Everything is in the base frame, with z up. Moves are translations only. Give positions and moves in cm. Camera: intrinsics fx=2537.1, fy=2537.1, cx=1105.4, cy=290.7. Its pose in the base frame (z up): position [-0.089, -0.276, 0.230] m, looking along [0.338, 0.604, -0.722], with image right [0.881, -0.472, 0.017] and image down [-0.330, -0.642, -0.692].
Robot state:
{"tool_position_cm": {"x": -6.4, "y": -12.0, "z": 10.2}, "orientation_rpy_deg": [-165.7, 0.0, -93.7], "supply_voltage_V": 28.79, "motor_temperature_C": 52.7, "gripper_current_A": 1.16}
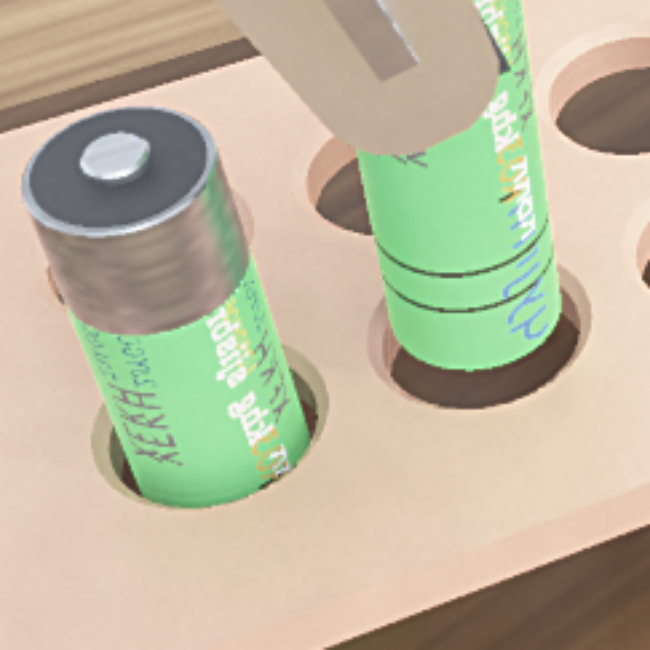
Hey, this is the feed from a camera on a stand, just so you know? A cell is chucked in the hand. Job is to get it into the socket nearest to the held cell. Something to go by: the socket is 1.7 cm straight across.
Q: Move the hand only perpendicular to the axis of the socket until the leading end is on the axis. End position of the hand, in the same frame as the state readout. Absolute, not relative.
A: {"x": -6.4, "y": -12.0, "z": 10.2}

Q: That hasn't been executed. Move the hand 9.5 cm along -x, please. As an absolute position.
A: {"x": -15.9, "y": -12.0, "z": 10.2}
